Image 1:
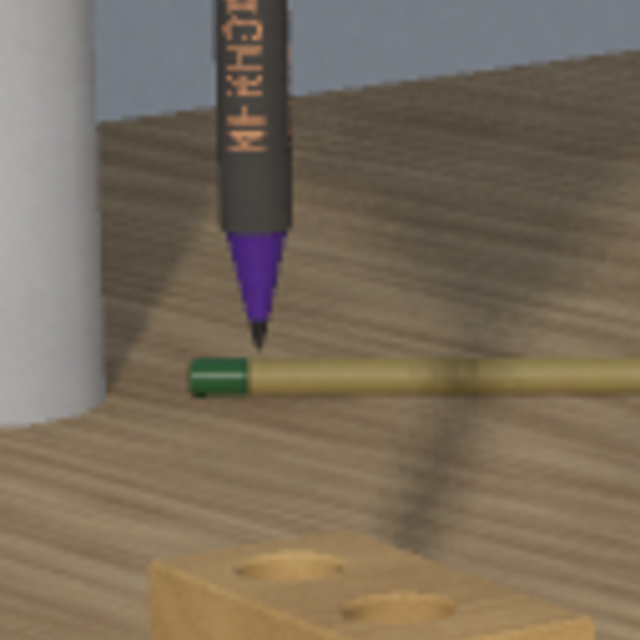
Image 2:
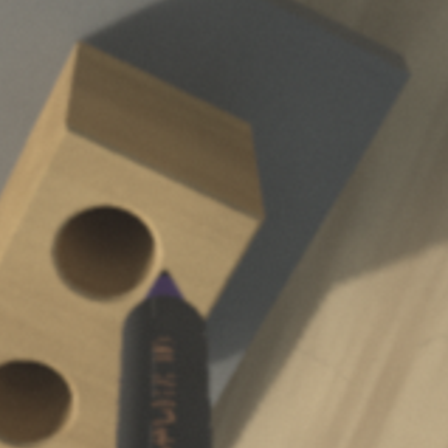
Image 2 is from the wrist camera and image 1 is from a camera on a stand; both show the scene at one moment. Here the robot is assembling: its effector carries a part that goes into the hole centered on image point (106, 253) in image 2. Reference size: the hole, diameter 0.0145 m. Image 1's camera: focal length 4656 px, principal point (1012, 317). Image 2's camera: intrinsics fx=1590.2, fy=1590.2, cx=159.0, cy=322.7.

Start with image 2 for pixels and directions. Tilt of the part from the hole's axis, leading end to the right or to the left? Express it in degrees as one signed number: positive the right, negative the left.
0.3

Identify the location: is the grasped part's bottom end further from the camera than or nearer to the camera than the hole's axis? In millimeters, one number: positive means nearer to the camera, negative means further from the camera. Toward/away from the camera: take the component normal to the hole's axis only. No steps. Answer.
10

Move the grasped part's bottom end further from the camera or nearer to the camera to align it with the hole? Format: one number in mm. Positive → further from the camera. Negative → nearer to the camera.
10
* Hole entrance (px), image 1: (291, 566)
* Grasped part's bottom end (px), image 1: (259, 348)
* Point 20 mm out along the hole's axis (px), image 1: (287, 423)
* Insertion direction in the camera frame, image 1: [-0.01, 0.98, 0.20]
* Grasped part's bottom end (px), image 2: (164, 272)
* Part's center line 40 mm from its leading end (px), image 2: (163, 435)
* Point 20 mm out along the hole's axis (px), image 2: (101, 314)
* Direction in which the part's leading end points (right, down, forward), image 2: [0.00, -0.45, 0.90]
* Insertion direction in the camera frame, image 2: [0.00, -0.44, 0.90]
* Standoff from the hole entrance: 28 mm
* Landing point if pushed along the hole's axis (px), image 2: (164, 190)
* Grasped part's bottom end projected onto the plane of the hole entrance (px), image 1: (263, 545)

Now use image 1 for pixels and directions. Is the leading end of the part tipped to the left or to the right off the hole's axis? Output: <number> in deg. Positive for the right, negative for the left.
-0.1

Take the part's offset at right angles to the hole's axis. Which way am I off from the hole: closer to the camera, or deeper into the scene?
Deeper into the scene.

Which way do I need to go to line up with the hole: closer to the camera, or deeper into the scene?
Closer to the camera.
